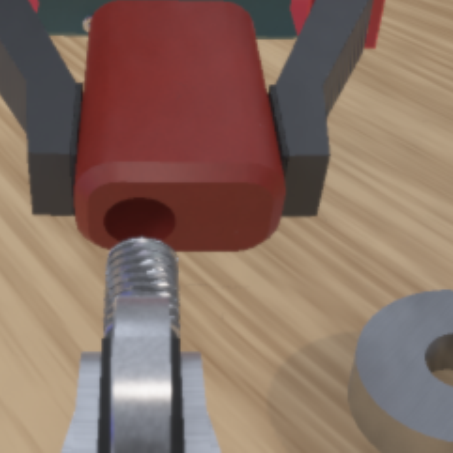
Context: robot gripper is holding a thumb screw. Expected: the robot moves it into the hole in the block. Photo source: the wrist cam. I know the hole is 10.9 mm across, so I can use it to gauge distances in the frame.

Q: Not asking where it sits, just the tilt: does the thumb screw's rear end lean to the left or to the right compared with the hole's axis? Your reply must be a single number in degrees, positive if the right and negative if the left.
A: 0
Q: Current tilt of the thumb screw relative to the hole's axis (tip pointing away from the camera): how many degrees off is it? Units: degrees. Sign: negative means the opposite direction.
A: 0
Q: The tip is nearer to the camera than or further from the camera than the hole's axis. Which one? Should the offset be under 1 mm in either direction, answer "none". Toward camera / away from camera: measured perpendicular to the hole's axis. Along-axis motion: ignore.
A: nearer
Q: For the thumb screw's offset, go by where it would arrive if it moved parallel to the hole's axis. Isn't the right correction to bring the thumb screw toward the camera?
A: No
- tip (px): [142, 259]
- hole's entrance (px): [139, 222]
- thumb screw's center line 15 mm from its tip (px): [141, 349]
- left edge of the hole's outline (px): [103, 222]
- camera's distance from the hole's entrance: 12.6 cm
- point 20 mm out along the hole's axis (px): [139, 330]
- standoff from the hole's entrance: 11.2 mm
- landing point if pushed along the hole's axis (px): [142, 201]
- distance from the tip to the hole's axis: 4.6 mm
